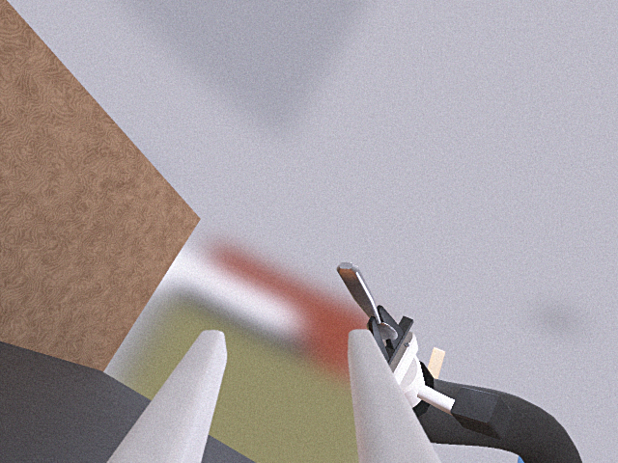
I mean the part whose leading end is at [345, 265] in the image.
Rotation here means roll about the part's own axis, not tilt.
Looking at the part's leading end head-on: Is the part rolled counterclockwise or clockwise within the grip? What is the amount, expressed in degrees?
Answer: 16° counterclockwise
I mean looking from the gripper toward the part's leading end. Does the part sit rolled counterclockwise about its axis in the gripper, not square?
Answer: No
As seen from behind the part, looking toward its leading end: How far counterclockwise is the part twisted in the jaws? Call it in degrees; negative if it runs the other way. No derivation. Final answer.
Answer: -16
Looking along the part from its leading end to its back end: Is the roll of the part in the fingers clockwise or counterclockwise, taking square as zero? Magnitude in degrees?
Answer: 16° counterclockwise
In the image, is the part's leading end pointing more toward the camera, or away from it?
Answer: Toward
